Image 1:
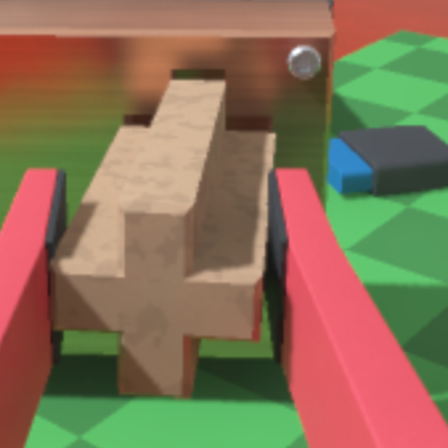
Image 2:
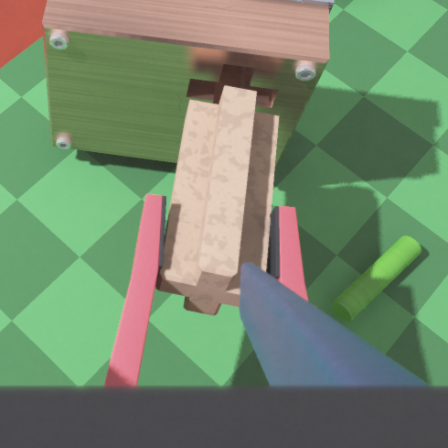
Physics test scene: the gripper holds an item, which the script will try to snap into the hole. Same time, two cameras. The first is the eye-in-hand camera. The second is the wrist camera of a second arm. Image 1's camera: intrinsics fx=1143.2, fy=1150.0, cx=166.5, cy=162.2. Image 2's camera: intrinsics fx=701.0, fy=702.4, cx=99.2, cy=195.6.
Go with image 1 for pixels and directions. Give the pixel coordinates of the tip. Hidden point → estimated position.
(197, 153)
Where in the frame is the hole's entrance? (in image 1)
(197, 139)
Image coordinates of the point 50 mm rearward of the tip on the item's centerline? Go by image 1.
(165, 264)
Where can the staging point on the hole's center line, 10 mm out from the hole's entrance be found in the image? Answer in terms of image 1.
(195, 160)
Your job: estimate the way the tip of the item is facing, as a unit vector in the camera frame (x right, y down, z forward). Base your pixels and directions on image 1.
[0.12, -0.32, 0.94]
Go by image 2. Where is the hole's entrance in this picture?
(231, 93)
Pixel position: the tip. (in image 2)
(231, 115)
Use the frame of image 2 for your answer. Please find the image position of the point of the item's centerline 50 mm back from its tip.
(213, 252)
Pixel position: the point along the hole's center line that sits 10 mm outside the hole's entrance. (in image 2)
(229, 118)
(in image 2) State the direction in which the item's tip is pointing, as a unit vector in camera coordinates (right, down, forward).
[0.20, -0.83, 0.52]
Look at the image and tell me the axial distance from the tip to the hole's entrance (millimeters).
9.2 mm
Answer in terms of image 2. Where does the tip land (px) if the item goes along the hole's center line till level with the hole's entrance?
(232, 91)
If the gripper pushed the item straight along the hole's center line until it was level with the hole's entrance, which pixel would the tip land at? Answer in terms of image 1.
(199, 135)
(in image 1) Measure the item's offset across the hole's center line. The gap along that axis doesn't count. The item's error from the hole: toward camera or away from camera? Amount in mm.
Toward camera, 1.0 mm.
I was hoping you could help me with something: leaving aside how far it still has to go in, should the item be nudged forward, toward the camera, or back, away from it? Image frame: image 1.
back
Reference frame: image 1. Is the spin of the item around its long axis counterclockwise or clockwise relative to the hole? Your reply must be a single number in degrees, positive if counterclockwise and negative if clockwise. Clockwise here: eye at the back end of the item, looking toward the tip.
-0.6
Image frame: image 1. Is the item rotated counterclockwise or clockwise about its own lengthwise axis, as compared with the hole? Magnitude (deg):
clockwise, 0.6°
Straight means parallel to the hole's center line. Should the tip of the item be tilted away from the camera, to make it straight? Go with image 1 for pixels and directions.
No
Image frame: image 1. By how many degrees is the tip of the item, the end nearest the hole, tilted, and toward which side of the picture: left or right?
3.7° to the right
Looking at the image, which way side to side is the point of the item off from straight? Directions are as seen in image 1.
Right
